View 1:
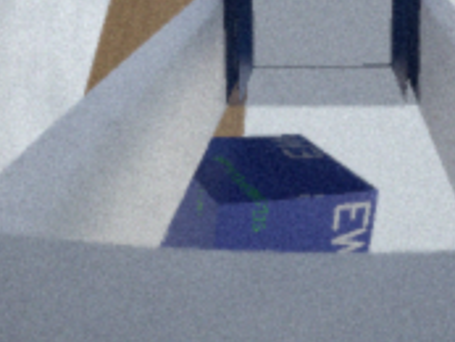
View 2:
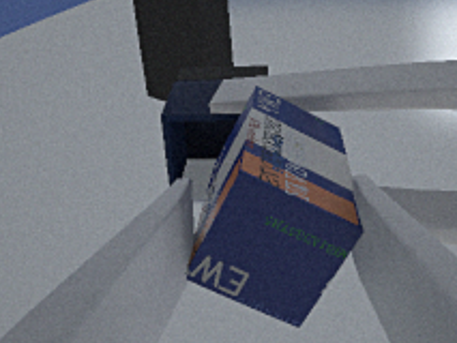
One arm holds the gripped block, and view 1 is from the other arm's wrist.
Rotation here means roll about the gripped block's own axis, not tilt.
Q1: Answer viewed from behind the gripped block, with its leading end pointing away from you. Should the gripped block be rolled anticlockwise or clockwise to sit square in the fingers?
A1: anticlockwise

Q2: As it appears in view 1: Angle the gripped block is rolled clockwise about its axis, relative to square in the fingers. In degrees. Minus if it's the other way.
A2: -29

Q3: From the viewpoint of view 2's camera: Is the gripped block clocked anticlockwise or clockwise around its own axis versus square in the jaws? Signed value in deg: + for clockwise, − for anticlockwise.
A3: 29

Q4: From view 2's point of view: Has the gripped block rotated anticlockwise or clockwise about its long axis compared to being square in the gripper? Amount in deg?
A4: 29° clockwise
